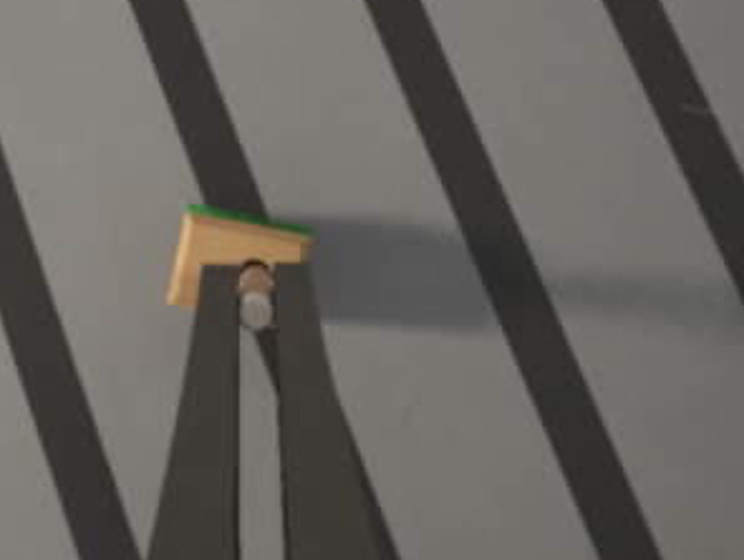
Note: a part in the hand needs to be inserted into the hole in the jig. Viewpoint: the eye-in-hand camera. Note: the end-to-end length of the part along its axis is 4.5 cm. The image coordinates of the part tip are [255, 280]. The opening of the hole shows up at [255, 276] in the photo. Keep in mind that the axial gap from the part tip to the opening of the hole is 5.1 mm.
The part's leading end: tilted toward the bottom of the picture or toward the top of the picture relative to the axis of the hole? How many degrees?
3.0° up

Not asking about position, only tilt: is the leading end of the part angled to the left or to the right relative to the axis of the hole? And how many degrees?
0.2° left

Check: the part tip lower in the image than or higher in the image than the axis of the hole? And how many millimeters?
0.6 mm lower

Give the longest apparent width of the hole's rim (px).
34

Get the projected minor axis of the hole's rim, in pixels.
33

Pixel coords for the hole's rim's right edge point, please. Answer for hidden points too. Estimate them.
[272, 276]

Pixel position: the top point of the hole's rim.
[255, 259]

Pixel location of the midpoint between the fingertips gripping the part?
[255, 282]

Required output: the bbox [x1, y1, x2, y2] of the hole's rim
[238, 259, 272, 293]

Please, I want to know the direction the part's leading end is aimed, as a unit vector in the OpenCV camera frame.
[0.03, 0.05, 1.00]

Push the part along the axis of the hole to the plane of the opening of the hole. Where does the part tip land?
[255, 279]

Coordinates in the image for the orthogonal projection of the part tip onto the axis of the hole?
[255, 277]
